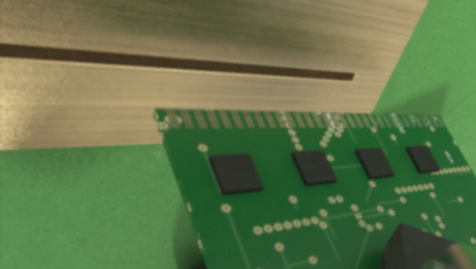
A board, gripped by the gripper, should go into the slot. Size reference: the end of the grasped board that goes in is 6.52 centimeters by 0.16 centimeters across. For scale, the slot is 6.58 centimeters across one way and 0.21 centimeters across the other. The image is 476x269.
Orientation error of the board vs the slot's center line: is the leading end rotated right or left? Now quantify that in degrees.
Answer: 9 degrees right
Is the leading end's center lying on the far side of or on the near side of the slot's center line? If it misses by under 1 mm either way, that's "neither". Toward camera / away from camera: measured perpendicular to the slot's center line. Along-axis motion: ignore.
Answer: Far side
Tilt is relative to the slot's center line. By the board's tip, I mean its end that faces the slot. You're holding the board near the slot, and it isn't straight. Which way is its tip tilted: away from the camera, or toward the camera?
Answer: toward
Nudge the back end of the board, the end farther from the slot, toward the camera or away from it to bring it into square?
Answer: Toward the camera
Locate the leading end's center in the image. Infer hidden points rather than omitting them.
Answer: [331, 114]
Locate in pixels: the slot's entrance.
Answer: [210, 67]
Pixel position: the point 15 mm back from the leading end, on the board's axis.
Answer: [361, 174]
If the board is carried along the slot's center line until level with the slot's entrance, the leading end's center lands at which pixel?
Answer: [305, 81]
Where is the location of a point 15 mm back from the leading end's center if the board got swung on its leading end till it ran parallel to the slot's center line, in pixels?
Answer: [370, 164]
